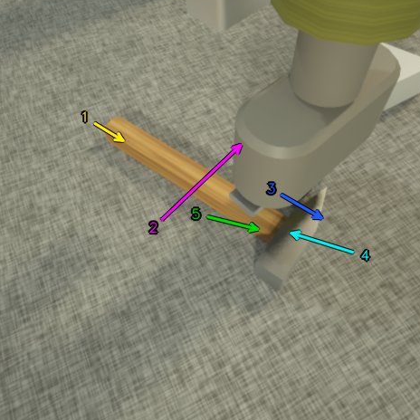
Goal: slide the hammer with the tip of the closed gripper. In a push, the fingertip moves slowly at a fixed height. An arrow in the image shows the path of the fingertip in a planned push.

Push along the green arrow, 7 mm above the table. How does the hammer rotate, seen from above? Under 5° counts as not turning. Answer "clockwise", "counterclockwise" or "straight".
clockwise
